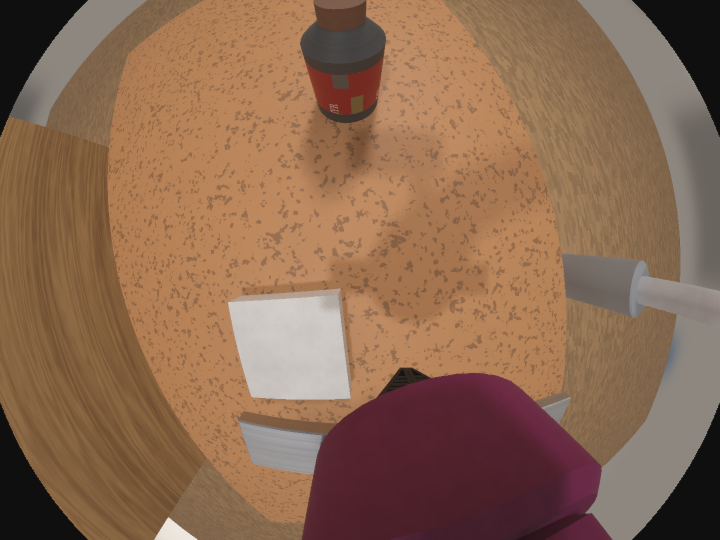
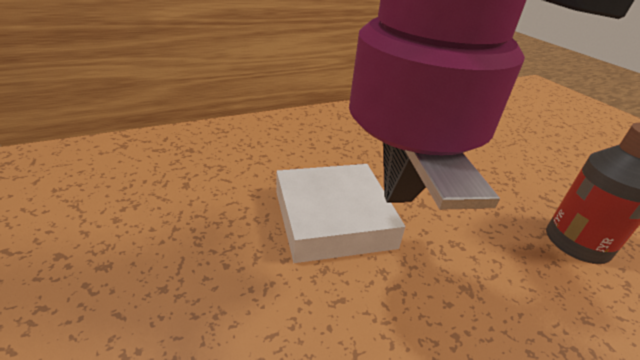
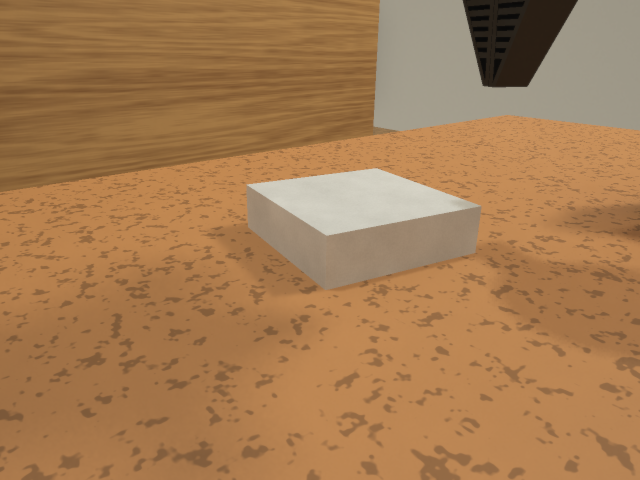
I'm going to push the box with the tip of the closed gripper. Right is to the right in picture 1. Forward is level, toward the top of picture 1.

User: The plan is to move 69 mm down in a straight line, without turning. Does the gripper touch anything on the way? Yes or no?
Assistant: No
